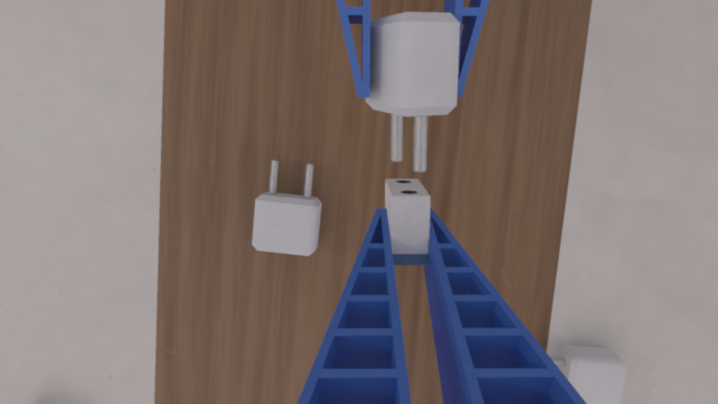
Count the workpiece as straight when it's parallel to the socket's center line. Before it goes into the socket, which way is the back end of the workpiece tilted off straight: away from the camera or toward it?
The back end is tilted 3° toward the camera.
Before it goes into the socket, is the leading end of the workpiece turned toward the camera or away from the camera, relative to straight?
away
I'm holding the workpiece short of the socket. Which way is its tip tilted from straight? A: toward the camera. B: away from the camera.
B
